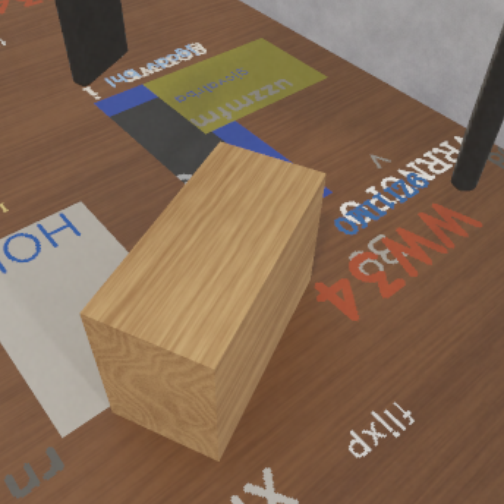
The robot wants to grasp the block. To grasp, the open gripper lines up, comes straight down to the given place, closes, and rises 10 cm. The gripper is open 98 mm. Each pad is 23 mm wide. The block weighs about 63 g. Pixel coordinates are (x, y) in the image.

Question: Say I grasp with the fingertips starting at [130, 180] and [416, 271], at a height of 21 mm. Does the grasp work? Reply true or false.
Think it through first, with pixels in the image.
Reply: Way in: clear.
The fingers overlap it by 25 mm from their tips.
Width at the pads: 32 mm
Once gripped, the pads press on it head-on.
Weight: about 63 g
Center of mass: [219, 292], 31 mm horizontally from the middle of where it's gripped
The pads can hold that.
Answer: true
